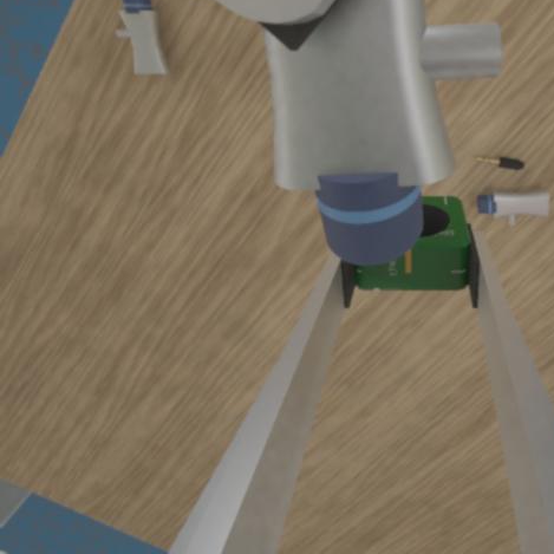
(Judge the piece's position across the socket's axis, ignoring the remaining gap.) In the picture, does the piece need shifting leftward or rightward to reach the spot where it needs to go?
It needs shifting rightward.

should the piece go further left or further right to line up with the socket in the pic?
further right

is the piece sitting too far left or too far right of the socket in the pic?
too far left

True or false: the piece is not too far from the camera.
True

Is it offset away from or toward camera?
Toward

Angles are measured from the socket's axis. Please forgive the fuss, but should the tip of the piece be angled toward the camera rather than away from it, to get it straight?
Yes

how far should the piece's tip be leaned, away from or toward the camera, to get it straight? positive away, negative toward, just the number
-9.1°

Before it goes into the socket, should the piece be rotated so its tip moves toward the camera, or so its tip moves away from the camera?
It should be rotated so its tip moves toward the camera.

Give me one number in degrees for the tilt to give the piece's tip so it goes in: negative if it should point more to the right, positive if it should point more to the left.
+3.5°

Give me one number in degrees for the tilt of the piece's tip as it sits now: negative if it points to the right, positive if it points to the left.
-3.5°
